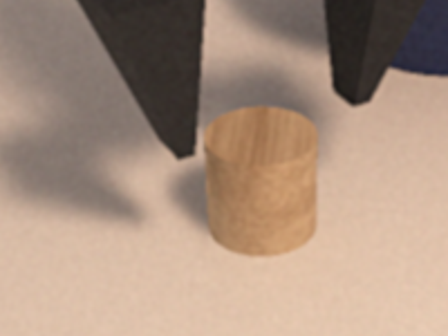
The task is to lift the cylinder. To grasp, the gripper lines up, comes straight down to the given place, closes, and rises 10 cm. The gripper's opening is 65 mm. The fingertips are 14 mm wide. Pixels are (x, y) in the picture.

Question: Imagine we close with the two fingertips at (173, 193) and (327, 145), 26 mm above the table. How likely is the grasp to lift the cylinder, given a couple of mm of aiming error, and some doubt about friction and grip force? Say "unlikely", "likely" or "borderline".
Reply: likely
